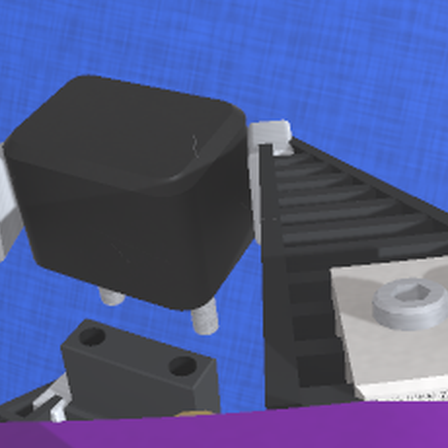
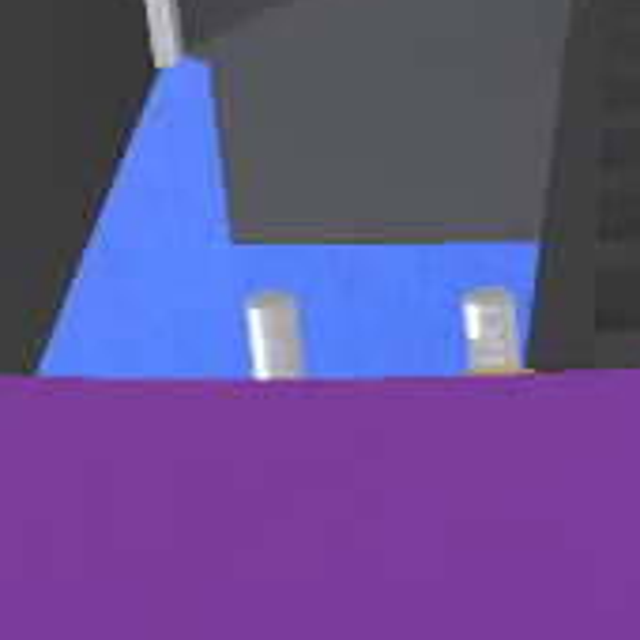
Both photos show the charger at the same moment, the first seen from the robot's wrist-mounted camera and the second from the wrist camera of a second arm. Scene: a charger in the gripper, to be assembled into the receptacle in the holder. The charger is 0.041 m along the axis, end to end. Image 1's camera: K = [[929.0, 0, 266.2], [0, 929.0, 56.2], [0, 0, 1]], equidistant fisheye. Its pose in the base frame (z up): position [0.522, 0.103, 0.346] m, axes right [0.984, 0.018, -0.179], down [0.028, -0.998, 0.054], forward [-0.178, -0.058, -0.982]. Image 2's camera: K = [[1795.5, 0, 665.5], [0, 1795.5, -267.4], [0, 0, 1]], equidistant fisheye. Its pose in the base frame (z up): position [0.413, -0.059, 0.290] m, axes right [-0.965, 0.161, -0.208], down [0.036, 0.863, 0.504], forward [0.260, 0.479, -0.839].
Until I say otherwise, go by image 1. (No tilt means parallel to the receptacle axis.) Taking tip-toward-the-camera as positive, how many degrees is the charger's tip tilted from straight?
-4 degrees
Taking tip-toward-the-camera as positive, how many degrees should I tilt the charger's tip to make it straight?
4 degrees
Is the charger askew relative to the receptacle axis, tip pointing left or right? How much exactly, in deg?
right, 3°
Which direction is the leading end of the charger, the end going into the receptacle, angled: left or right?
right
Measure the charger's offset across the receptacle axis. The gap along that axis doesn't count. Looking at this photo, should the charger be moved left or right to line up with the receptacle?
It should be moved left.
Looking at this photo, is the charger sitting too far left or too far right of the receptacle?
It's sitting too far right.
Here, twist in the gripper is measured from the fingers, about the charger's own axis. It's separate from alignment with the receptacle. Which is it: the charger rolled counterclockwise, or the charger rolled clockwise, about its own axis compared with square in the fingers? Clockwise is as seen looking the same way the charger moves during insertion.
clockwise
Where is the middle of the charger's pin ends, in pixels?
(158, 313)
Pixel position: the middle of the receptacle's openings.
(136, 351)
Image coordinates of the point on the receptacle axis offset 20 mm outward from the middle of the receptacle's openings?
(123, 265)
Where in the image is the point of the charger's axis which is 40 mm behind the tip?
(121, 126)
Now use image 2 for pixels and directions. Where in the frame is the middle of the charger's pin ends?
(377, 295)
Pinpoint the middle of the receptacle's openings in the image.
(407, 224)
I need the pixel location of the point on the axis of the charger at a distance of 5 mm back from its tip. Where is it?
(383, 349)
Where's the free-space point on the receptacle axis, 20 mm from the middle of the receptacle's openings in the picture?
(430, 433)
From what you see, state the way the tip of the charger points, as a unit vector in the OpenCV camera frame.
[-0.05, -1.00, -0.04]
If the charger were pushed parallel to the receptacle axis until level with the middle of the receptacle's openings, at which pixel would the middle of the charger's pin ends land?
(368, 210)
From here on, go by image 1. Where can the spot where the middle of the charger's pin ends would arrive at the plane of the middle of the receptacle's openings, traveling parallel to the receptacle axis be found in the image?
(163, 346)
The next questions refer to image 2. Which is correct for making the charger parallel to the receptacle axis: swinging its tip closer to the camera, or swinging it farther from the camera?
closer
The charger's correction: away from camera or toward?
Toward the camera.
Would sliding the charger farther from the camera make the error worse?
Yes
